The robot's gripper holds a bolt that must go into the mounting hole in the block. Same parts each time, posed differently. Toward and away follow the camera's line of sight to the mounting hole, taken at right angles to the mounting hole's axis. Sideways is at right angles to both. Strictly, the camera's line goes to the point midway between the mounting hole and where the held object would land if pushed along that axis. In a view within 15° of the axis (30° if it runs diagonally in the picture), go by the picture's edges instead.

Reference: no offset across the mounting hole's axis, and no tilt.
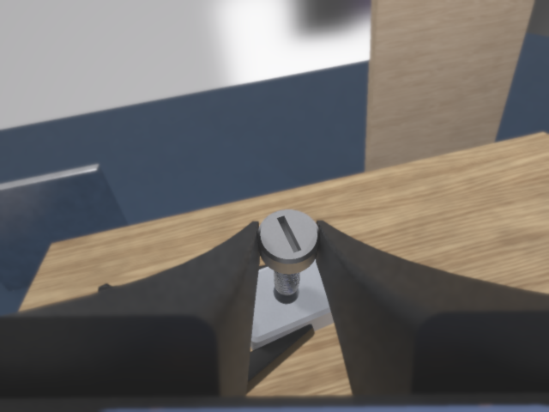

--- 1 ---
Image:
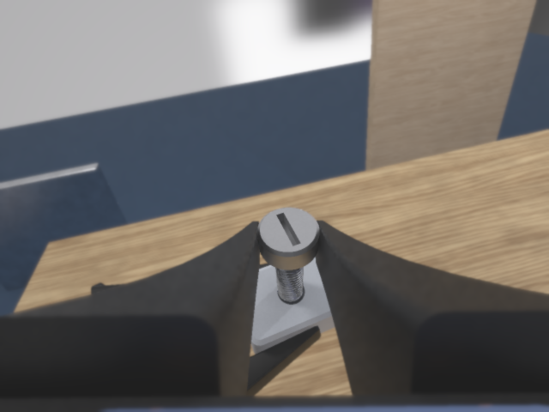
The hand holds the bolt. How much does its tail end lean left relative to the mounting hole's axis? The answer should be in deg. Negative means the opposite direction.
3
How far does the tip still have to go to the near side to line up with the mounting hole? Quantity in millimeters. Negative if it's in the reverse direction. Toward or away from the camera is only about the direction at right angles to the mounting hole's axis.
0.0
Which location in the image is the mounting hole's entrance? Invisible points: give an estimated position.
(291, 291)

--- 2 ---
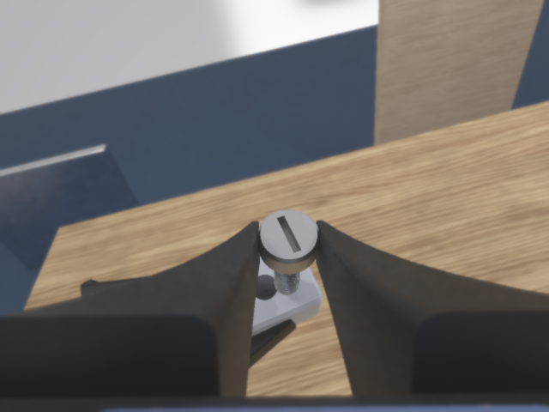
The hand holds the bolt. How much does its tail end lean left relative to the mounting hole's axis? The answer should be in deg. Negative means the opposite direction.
-3
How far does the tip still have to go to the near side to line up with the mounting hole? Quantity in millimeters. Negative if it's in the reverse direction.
-2.1
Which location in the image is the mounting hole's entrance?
(264, 287)

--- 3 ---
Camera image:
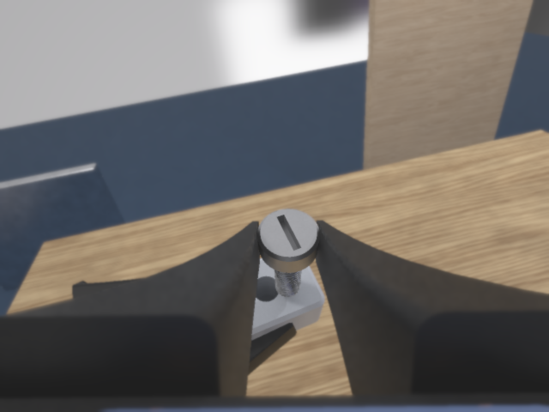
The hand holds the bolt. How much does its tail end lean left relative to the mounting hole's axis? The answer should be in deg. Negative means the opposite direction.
1
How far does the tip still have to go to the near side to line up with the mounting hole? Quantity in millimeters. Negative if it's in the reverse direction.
0.0
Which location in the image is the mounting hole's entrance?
(266, 288)

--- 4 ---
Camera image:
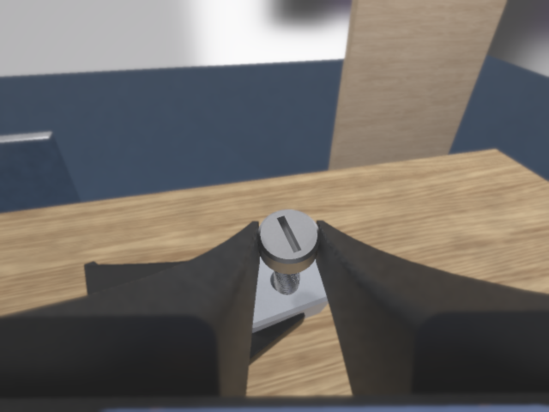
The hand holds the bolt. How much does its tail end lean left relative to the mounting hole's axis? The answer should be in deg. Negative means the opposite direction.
9
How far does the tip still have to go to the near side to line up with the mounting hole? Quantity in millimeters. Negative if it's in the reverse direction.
-5.9
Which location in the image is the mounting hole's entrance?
(282, 280)

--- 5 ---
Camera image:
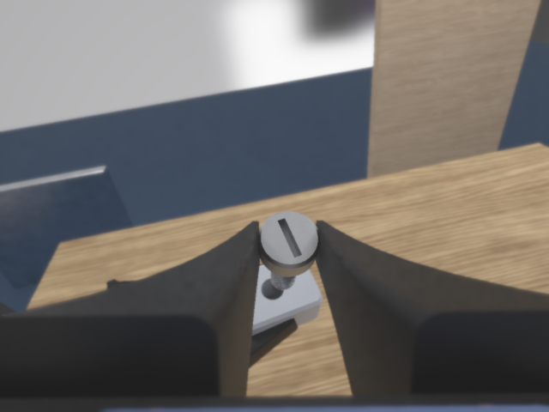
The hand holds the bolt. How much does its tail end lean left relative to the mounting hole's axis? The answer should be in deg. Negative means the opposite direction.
-2
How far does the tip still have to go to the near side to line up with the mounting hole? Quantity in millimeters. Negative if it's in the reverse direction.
-6.9
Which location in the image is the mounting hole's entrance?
(272, 288)

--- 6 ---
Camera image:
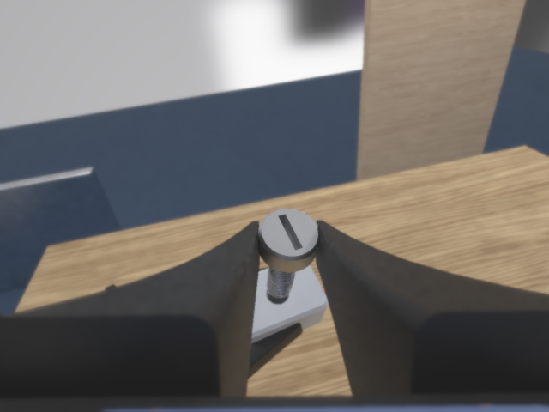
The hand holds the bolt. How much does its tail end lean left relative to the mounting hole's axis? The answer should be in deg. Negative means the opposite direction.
-3
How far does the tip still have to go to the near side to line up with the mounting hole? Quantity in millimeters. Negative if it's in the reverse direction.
-8.6
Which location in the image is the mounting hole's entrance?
(277, 293)

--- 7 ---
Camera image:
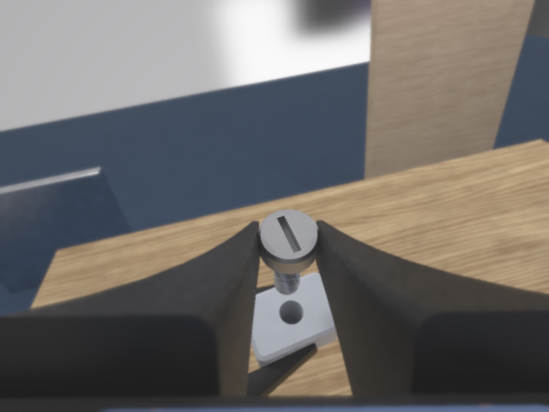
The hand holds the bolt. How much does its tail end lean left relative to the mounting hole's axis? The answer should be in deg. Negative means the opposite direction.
0
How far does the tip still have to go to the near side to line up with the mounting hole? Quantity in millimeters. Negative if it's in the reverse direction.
4.4
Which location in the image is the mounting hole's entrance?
(291, 312)
